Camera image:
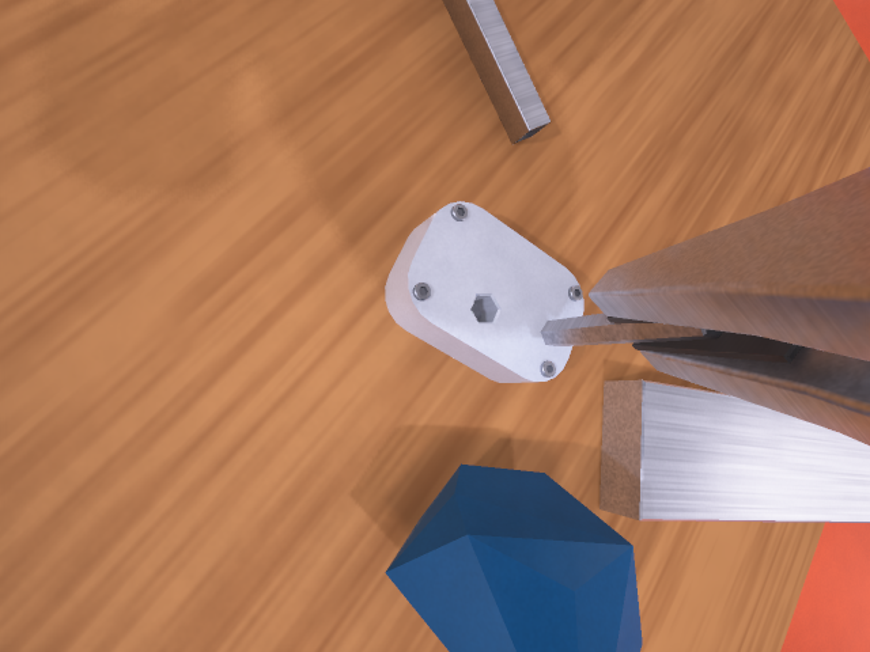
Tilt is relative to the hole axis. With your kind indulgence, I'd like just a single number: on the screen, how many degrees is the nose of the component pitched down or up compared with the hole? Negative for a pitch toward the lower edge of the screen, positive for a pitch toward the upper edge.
+2°
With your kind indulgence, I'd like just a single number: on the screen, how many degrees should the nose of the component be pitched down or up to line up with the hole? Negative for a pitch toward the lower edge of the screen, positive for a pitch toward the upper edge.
-2°
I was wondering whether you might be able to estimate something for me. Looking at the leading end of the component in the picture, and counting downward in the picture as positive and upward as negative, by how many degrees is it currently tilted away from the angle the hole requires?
-2°
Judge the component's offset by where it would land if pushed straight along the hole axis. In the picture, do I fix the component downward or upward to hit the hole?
Fix it upward in the picture.
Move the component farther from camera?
No
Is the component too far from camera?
Yes
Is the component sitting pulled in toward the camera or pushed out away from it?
Pushed out away from the camera, 14.3 mm.
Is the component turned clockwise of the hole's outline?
Yes.
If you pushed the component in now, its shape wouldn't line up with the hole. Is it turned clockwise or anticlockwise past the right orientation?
It's turned clockwise past it.
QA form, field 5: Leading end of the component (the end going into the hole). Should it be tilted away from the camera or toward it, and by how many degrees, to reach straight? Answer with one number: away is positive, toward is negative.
-5°
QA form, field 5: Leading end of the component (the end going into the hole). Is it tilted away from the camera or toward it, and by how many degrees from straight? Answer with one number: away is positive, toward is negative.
5°
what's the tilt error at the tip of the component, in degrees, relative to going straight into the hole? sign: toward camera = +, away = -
-5°
